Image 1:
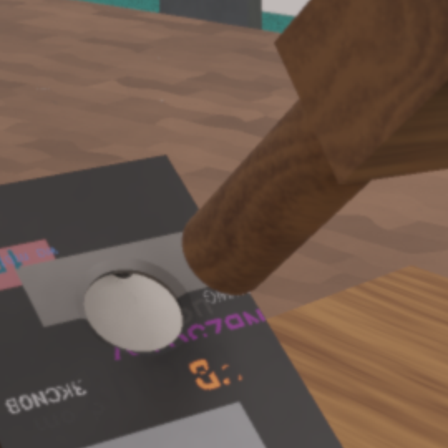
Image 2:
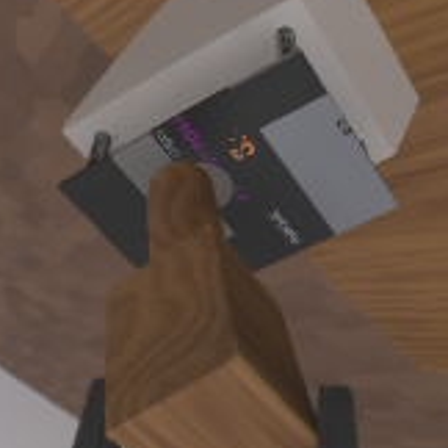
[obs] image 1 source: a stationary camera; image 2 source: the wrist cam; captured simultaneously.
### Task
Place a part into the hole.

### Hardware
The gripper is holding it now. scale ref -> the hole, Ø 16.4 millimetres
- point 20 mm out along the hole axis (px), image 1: [167, 225]
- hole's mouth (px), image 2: [200, 192]
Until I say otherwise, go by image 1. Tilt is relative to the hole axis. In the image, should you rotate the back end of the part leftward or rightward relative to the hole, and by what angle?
Leftward, 13°
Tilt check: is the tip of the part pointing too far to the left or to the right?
left
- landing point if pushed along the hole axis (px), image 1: [199, 303]
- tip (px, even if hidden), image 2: [180, 188]
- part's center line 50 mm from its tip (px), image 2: [199, 325]
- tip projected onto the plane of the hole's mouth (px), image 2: [183, 158]
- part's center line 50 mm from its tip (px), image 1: [401, 72]
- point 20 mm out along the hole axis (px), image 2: [197, 248]
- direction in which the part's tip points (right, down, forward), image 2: [-0.21, -0.45, 0.87]
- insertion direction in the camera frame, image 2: [-0.08, -0.63, 0.77]
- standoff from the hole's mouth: 11.8 mm
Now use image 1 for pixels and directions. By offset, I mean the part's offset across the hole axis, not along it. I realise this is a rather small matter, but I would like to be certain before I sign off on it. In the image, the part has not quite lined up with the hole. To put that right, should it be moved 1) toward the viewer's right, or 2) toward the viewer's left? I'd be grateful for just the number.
2
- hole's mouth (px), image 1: [135, 305]
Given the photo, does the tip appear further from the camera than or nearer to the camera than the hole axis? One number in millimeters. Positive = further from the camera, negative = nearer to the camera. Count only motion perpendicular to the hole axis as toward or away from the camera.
5.8
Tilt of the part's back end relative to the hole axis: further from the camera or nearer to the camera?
nearer
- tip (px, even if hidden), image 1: [219, 257]
